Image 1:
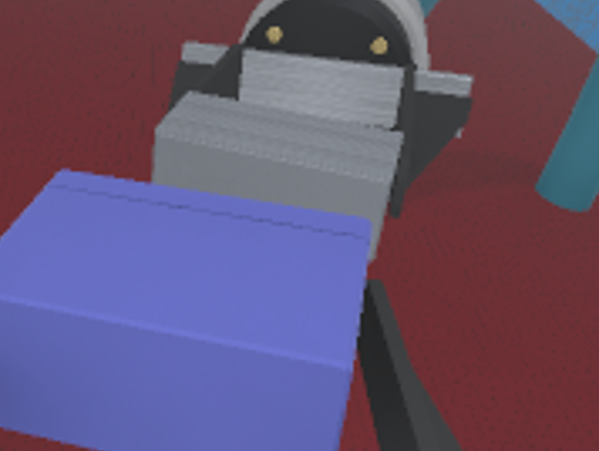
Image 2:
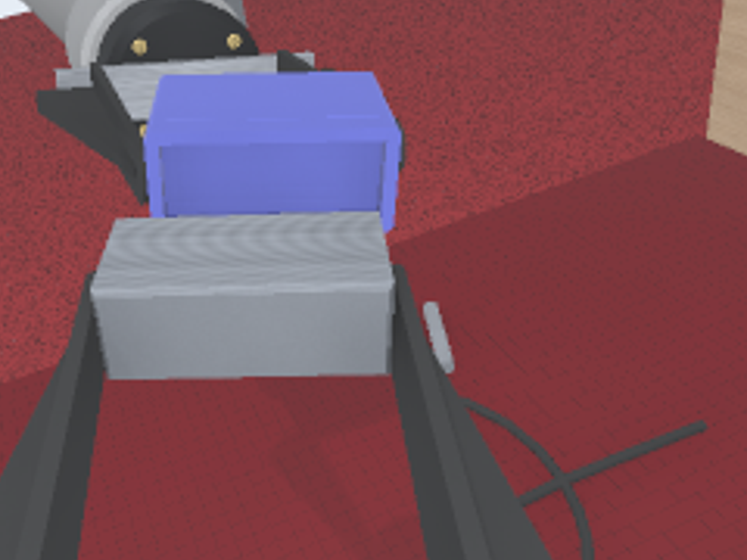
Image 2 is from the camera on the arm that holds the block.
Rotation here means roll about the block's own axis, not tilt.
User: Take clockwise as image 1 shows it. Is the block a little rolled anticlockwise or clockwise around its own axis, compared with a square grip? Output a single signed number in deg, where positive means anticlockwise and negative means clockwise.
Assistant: -2
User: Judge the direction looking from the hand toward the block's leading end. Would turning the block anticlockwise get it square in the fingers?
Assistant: No
